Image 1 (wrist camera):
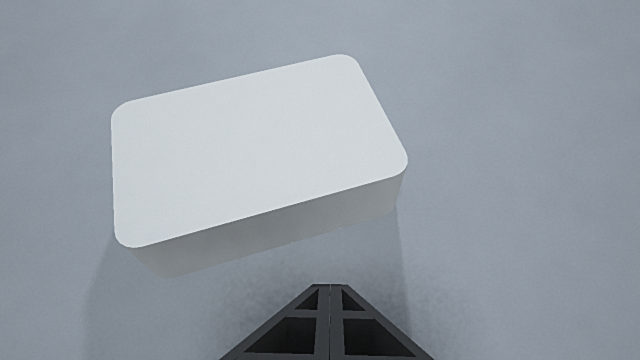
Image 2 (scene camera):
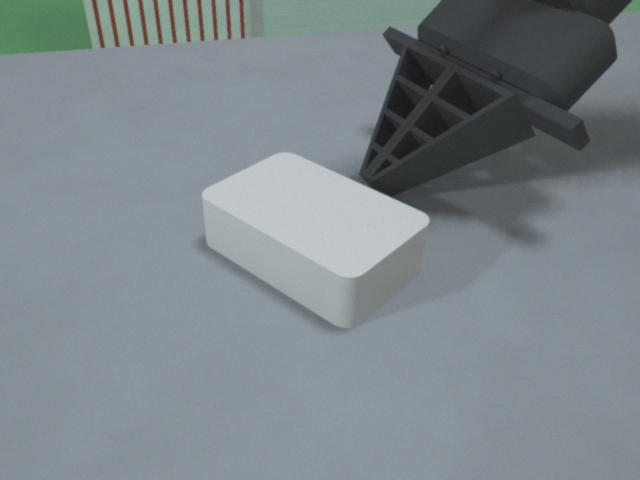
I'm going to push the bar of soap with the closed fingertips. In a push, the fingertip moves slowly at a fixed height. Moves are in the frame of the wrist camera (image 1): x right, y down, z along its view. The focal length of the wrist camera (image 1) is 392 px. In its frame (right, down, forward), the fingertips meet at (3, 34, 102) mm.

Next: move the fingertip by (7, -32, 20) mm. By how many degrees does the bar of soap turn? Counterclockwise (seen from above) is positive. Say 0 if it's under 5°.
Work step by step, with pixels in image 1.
The push goes from (329, 309) to (350, 186).
In image 1, it goes mostly up.
The center of mass is at (258, 158). Projected to the push's height, it's at (261, 167).
The push's line passes right of the center of mass.
Pushing up, right of the center of mass, turns it counterclockwise.
Answer: 18
